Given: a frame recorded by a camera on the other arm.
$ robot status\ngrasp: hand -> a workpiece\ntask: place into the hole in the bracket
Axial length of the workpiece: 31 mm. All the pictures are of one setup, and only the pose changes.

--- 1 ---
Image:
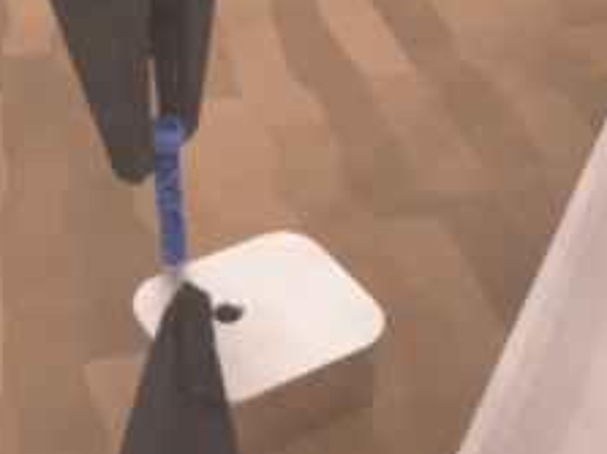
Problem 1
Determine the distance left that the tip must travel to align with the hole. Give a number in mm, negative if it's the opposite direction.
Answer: -9.3
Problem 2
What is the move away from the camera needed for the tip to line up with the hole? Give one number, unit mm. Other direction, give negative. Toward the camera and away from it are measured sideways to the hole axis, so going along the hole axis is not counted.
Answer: -13.7
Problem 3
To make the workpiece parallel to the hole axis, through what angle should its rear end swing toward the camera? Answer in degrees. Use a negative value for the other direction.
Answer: 1
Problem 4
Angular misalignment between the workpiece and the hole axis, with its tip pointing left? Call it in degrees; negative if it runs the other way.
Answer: -1
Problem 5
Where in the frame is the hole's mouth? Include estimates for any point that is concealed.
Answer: [227, 310]
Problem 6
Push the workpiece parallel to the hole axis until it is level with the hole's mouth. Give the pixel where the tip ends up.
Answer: [174, 261]
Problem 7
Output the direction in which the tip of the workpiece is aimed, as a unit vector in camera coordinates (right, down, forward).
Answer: [0.08, 0.84, 0.54]
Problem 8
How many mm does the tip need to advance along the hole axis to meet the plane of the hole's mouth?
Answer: 0.6 mm

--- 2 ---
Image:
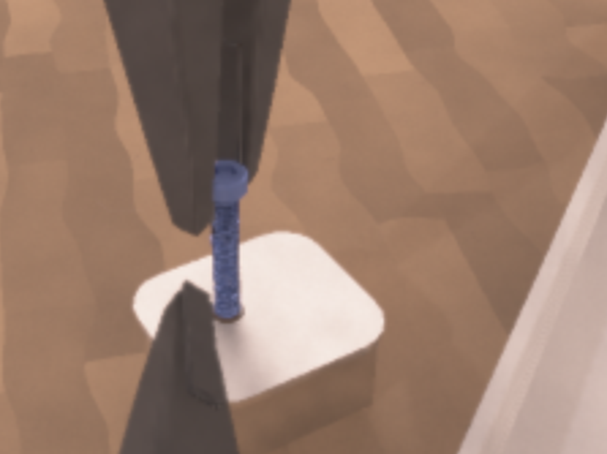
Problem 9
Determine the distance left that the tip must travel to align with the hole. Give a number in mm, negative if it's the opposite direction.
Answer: 0.0
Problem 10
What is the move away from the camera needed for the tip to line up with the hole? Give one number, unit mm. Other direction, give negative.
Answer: 0.0
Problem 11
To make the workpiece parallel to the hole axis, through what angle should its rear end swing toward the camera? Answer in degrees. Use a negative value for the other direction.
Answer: 0
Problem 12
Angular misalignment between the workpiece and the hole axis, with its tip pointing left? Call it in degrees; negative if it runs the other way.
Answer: 0
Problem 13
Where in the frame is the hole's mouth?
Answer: [227, 310]
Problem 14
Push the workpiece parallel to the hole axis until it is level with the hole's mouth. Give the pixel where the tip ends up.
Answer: [227, 310]
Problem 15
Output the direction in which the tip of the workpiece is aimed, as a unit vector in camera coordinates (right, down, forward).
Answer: [0.05, 0.84, 0.54]
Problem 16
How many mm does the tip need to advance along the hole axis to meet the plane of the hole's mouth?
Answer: 0.5 mm

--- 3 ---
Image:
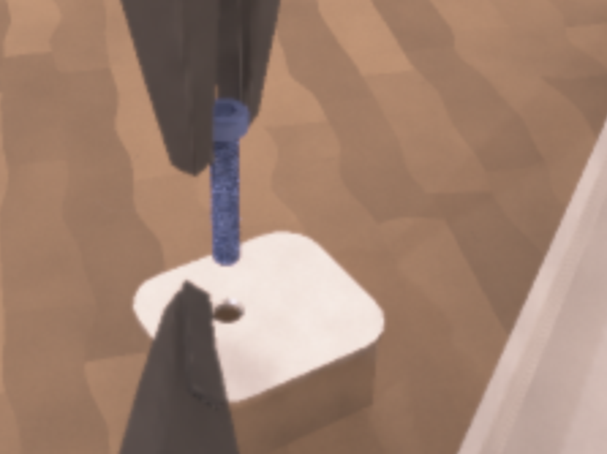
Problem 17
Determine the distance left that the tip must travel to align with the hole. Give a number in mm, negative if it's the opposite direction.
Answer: 0.1
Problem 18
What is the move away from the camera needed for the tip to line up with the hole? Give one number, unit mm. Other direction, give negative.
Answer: 0.0
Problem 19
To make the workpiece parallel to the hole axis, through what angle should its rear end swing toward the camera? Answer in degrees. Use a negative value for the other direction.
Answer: 0
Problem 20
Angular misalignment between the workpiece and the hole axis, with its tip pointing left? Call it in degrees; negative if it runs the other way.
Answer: 0
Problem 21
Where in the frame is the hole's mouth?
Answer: [227, 310]
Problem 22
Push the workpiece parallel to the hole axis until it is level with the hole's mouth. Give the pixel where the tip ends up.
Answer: [227, 310]
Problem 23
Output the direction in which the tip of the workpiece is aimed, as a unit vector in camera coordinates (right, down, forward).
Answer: [0.05, 0.84, 0.54]
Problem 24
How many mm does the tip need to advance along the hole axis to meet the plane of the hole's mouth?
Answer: 12.5 mm

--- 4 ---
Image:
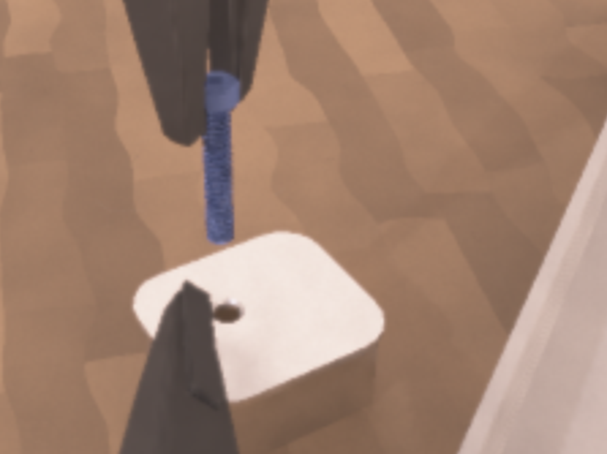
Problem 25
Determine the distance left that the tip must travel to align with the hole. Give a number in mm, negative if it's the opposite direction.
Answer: -0.9
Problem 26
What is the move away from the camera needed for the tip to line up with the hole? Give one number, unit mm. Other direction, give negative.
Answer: -2.7
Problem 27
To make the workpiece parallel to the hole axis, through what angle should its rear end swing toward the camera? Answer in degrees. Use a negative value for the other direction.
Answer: 4
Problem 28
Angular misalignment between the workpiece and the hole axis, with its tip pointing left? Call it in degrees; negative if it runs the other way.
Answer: 0
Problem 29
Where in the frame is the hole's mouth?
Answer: [227, 310]
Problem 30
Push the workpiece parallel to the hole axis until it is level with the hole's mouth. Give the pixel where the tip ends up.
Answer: [222, 300]
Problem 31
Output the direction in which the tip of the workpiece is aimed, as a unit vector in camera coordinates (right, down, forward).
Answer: [0.06, 0.87, 0.48]
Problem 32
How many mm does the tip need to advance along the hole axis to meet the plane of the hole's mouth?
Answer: 15.1 mm

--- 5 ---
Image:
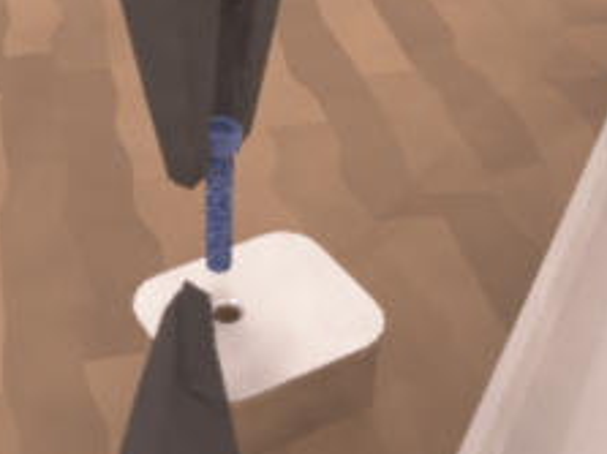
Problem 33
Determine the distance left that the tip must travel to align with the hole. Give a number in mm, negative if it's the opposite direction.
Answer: -1.3
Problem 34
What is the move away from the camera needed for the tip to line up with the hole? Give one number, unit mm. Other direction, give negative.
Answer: -7.1
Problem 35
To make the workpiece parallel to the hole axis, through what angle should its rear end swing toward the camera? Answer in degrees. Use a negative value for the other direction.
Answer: 0
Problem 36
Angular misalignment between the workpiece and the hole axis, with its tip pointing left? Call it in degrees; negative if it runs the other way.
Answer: 1
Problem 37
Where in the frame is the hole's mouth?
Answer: [227, 310]
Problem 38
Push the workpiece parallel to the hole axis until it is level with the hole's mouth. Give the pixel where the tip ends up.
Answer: [219, 283]
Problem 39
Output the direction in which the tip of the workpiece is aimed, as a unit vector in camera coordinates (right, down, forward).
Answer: [0.03, 0.84, 0.55]
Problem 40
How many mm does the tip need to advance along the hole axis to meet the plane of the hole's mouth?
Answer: 4.5 mm

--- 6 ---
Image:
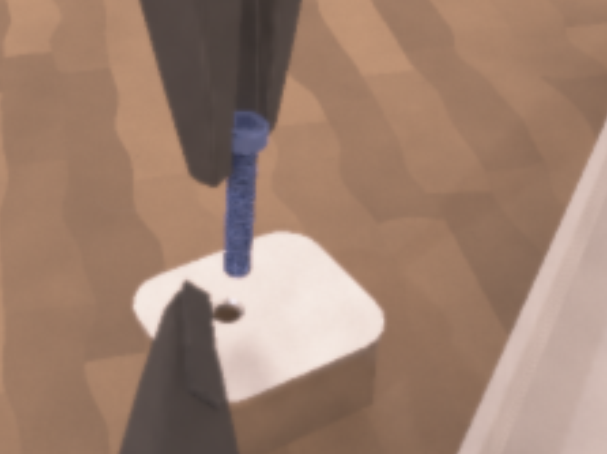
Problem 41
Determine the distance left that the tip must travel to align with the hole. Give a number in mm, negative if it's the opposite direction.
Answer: 1.9
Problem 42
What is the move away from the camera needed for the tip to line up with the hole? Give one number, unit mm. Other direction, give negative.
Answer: 1.0
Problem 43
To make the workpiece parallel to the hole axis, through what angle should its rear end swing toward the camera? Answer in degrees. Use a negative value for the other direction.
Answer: 1
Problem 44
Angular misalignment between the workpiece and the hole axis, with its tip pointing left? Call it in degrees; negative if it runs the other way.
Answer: 3
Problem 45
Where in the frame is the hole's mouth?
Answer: [227, 310]
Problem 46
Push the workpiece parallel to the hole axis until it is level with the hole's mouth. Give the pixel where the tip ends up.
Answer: [237, 314]
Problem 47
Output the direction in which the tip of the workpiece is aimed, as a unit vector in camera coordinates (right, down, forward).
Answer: [0.00, 0.84, 0.54]
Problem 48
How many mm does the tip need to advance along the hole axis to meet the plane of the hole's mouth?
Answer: 10.6 mm

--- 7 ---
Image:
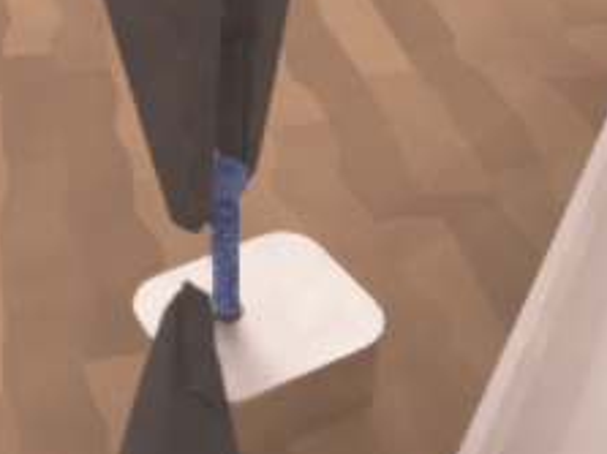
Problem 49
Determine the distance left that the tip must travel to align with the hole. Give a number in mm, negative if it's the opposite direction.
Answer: -0.1
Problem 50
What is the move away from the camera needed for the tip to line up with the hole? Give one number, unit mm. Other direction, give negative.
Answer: 0.1
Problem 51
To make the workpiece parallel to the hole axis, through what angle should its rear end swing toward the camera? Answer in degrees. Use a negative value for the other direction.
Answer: 0
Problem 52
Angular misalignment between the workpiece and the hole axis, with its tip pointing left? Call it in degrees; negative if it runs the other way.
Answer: 0
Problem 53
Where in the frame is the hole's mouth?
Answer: [227, 310]
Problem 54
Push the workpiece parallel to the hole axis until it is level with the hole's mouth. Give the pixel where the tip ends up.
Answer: [226, 311]
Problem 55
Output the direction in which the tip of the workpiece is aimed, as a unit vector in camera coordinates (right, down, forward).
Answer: [0.06, 0.83, 0.55]
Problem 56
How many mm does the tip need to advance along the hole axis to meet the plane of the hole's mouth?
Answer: 1.2 mm

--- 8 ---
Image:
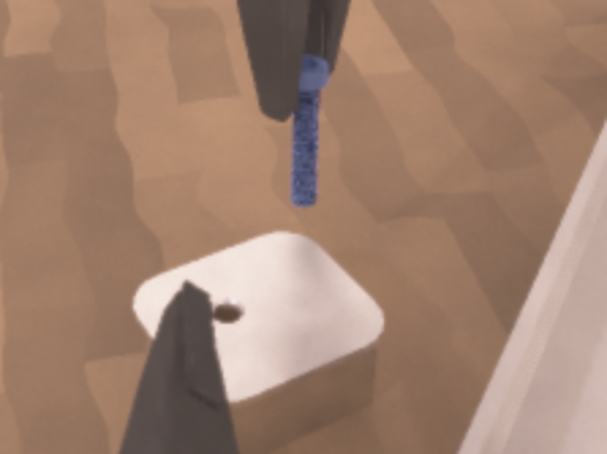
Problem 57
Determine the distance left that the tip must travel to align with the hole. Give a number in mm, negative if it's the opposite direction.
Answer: 14.1
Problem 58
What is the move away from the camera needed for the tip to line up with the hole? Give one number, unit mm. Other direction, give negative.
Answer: -24.3
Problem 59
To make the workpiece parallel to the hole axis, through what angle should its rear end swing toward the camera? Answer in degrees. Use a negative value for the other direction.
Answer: 1
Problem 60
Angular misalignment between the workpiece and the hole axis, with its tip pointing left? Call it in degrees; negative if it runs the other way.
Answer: 0
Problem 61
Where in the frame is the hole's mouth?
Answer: [227, 310]
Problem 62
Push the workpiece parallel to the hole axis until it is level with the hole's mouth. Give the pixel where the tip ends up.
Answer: [303, 225]
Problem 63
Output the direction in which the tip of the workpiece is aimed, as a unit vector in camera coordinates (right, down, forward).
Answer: [0.06, 0.84, 0.53]
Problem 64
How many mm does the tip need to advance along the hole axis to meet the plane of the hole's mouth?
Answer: 6.3 mm
